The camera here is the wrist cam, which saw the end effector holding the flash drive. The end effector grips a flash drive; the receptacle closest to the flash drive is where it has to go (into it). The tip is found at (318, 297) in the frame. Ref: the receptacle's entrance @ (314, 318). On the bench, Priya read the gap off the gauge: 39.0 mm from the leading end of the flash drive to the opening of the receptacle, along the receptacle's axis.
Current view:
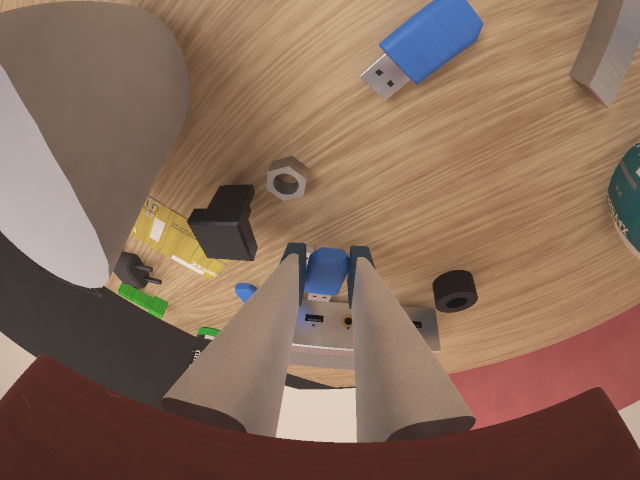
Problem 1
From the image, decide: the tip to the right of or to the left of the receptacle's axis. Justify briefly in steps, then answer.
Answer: Tip at (318, 297), receptacle at (314, 318)
Gap along the axis ≈ 39.0 mm
Pushed straight in, it lands at (318, 324)
Its miss has a component of 3.9 px to the right
Scale that way ≈ 1.44 px/mm
Offset = 3.9 / 1.44 = 2.7 mm
Final answer: right

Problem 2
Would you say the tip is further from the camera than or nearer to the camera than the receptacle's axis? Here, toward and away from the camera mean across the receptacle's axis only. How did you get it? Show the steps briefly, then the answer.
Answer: Tip at (318, 297), receptacle at (314, 318)
Gap along the axis ≈ 39.0 mm
Pushed straight in, it lands at (318, 324)
Its miss has a component of 6.0 px nearer to the camera
Scale that way ≈ 1.31 px/mm
Offset = 6.0 / 1.31 = 4.6 mm
Final answer: nearer

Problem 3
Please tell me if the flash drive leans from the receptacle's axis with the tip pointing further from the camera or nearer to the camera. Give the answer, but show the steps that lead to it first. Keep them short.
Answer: If it were straight, the flash drive would be seen about 29° from end-on
It's seen about 25° from end-on
Its rear end leans 29 - 25 = 4° nearer to the camera, so its tip points further from the camera
Final answer: further

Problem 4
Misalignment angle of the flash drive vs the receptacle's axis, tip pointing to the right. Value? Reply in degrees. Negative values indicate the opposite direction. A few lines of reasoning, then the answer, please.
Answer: Tip at (318, 297)
30 mm back along its center line: (326, 271)
If it were straight, that would be at (318, 266)
The difference has a component of 8.0 px to the right
At about 2.17 px/mm, that's 8.0 / 2.17 = 3.7 mm
Its rear end leans asin(3.7 / 30) = 7° that way, so its tip points to the left
Final answer: -7

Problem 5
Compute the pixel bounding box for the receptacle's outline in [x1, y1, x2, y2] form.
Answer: [304, 313, 323, 322]

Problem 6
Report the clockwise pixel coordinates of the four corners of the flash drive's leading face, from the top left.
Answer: (308, 292), (329, 294), (328, 302), (307, 299)

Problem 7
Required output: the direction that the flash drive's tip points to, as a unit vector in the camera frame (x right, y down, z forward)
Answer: [-0.12, 0.56, 0.82]

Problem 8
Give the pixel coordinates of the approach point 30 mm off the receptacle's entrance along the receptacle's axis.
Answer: (313, 297)

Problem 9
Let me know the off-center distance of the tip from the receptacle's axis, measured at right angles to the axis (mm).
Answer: 5.3
